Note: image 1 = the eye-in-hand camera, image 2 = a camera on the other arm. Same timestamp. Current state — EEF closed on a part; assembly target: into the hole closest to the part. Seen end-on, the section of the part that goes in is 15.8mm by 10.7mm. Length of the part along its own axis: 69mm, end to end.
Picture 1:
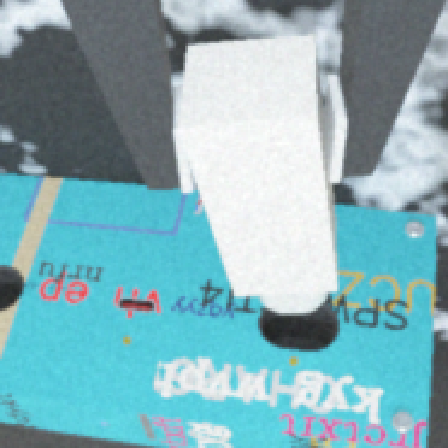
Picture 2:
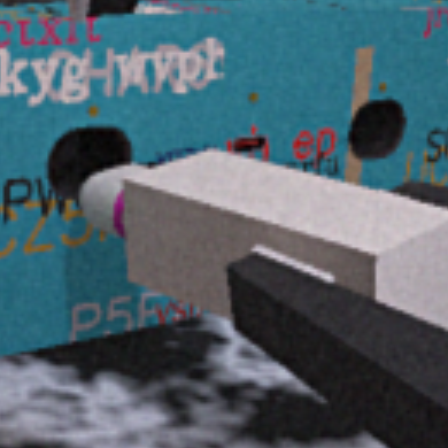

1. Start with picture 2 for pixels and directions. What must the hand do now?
Tilt the part's rear end 5° down in the image and 4° closer to the camera, pivoting on its tip. Turn it 7° clockwise, as seen from its rear end. Shift the part 0.38 cm up in the image and 0.37 cm closer to the camera. Then push it straight in.
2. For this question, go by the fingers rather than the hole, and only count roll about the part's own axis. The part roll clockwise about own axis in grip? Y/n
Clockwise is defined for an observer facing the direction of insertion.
yes
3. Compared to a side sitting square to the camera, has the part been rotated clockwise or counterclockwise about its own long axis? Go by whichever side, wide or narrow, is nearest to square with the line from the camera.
counterclockwise
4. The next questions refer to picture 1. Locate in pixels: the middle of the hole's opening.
(299, 324)
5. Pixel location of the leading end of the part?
(294, 296)
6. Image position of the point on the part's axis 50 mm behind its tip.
(265, 155)
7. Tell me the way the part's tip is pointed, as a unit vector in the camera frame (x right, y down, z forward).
[0.14, 0.47, 0.87]
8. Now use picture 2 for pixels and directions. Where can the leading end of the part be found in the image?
(106, 193)
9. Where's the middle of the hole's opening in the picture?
(90, 162)
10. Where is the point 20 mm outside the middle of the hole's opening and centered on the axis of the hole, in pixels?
(154, 191)
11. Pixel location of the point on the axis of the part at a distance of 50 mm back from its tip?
(318, 260)
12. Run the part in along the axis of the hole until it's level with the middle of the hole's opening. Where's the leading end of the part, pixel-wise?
(96, 188)
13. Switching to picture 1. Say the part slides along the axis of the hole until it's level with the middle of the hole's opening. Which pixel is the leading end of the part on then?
(294, 304)
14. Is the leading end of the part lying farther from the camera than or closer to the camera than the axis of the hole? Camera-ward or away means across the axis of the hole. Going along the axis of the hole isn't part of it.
farther
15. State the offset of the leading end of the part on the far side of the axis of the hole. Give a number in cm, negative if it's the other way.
0.52
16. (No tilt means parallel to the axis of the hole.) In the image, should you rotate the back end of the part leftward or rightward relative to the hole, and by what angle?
Rightward, 6°
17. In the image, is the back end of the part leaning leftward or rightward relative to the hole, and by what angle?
Leftward, 6°
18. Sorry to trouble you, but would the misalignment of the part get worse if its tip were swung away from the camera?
Yes
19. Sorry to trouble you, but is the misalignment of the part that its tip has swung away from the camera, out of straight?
Yes
